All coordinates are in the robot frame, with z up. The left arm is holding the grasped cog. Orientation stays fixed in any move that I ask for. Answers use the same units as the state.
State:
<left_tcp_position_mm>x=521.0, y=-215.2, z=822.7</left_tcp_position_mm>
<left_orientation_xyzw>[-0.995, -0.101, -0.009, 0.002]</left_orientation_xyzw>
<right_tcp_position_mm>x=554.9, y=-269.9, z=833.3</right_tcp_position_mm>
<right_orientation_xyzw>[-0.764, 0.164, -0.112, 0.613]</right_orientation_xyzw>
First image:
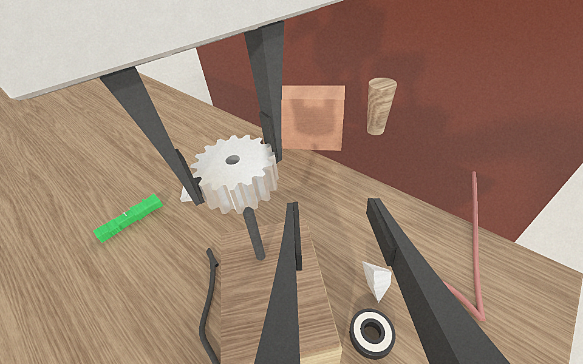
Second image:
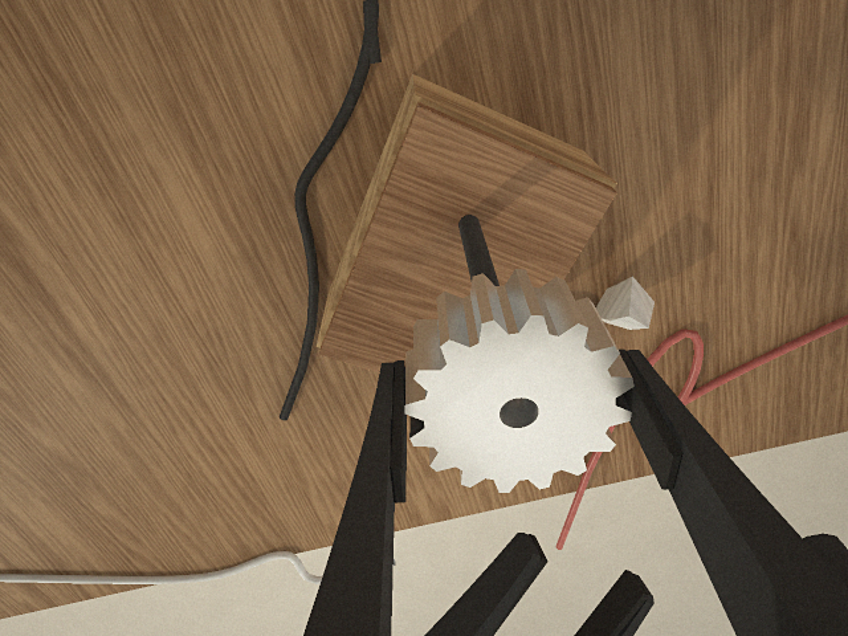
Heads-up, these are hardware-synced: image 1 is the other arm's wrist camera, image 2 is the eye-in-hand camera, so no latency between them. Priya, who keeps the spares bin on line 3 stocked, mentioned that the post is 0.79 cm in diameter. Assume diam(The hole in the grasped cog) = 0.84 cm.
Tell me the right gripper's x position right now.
554.9 mm
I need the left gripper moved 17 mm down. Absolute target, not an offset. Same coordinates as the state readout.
x=521.0, y=-215.2, z=805.7
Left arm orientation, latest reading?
[-0.995, -0.101, -0.009, 0.002]
